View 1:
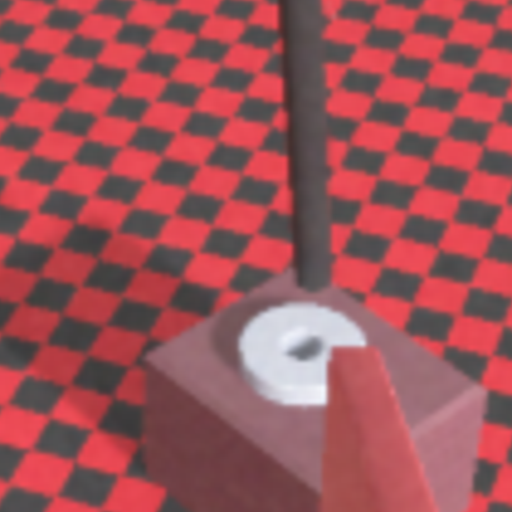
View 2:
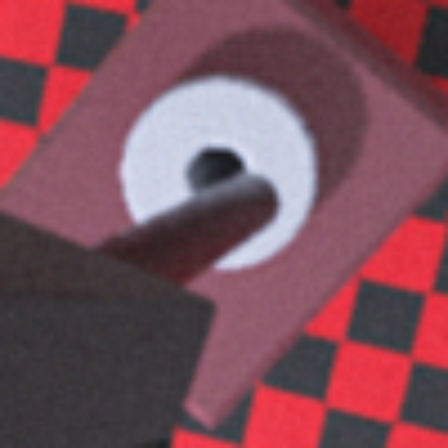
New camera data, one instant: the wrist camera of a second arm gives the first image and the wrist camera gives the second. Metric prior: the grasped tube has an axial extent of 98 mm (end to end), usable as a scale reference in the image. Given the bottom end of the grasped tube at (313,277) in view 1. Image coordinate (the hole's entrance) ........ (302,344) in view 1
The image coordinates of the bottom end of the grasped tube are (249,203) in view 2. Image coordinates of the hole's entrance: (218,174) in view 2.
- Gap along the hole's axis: 10.5 mm

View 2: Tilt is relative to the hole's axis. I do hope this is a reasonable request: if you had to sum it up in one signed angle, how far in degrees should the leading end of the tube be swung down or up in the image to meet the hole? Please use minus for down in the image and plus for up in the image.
+4°
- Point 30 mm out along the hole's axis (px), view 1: (311,192)

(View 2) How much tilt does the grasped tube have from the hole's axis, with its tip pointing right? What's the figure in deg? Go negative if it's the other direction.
+7

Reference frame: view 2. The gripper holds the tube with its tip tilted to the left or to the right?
The tip is tilted to the right.
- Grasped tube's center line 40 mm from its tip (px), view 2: (142,265)
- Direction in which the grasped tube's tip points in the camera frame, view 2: [0.37, -0.10, 0.92]

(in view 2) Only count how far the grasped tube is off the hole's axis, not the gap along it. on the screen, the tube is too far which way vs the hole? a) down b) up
a

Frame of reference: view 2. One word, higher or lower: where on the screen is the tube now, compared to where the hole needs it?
lower
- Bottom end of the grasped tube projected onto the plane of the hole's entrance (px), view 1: (310,328)
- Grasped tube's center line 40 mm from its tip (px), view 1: (303,77)

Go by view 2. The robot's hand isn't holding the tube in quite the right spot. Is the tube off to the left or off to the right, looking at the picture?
It's off to the right.

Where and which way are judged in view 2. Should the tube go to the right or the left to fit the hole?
It should go to the left.
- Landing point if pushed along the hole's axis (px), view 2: (257,183)

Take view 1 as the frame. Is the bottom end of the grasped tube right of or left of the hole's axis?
Right
